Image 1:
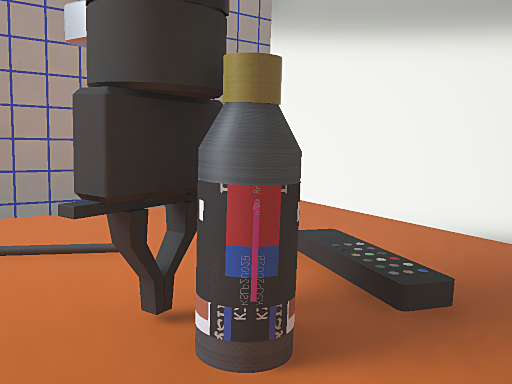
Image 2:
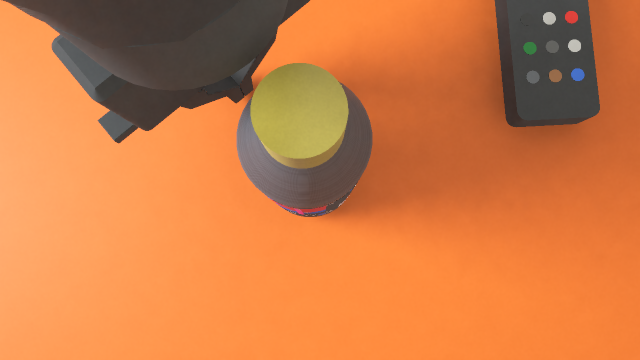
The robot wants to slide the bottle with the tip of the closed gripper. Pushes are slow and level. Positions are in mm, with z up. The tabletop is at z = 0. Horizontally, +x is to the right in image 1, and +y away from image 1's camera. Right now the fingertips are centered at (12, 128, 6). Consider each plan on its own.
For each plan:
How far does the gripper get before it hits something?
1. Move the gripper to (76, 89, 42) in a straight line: About 12 mm
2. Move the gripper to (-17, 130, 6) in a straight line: All the way
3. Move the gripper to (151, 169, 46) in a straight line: About 21 mm
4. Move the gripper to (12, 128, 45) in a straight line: All the way
